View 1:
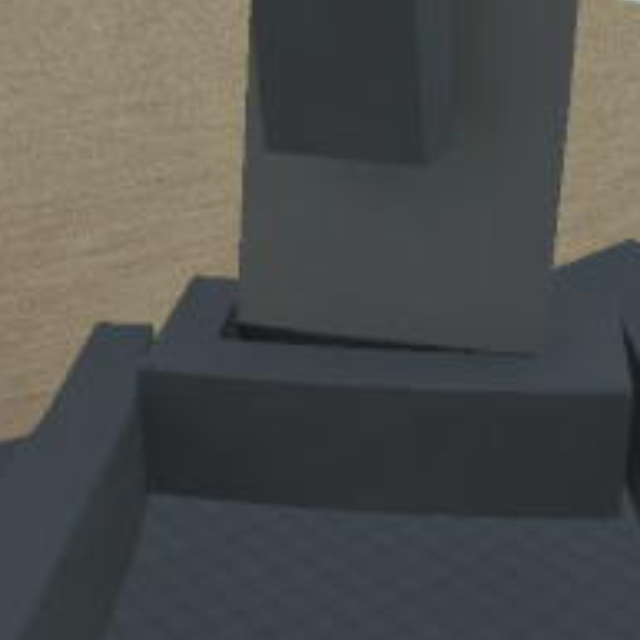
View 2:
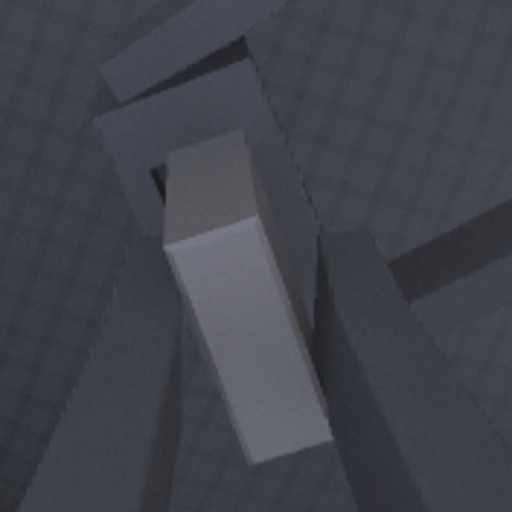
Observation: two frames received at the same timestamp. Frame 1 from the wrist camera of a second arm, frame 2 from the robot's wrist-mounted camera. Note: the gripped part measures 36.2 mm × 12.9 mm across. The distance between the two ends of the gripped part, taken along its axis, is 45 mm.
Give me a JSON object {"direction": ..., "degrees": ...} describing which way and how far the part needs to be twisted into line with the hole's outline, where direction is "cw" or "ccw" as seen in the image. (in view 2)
{"direction": "ccw", "degrees": 3}

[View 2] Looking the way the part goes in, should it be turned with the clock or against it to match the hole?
Against it

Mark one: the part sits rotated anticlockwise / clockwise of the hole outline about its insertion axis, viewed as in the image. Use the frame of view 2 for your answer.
clockwise

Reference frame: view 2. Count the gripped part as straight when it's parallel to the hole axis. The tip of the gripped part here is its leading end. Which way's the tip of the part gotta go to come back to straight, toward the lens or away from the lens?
Toward

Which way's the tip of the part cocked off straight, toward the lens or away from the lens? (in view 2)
Away

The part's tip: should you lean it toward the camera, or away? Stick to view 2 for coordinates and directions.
toward

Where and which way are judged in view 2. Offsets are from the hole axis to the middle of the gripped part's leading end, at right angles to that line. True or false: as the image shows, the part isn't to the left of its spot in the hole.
True

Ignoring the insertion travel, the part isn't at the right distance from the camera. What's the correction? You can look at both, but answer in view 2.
Move it farther from the camera.

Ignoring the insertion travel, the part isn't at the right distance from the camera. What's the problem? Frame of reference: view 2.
It's too close to the camera.

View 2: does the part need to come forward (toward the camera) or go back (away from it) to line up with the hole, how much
back, 2.9 mm

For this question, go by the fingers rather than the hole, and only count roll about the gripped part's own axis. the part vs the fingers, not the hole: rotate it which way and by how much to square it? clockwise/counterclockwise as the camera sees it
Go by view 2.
clockwise, 19°
